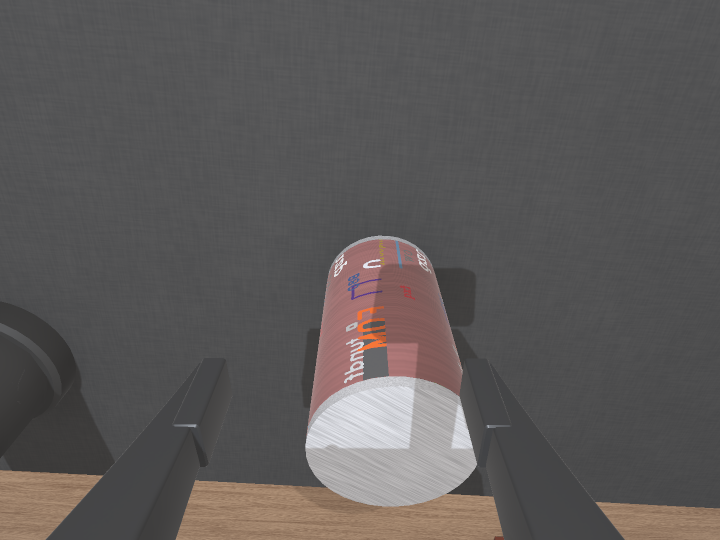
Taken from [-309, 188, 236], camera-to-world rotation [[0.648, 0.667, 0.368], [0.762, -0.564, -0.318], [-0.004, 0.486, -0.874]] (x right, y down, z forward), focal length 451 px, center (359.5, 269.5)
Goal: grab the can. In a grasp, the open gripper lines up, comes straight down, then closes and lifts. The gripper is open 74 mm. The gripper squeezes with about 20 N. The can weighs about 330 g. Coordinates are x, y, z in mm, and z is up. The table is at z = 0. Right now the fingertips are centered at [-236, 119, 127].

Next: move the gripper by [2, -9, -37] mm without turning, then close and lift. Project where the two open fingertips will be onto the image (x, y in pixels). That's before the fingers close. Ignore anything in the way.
[241, 327] and [427, 327]

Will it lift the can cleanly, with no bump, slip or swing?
No.

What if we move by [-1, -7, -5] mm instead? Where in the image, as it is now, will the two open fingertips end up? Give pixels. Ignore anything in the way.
[218, 375] and [440, 375]

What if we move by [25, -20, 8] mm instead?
[240, 464] and [458, 464]

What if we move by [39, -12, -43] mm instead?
[302, 373] and [469, 373]

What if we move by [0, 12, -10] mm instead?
[262, 337] and [486, 338]

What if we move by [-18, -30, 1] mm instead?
[125, 393] and [354, 393]

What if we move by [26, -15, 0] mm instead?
[258, 440] and [468, 440]

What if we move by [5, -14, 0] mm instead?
[211, 406] and [433, 406]
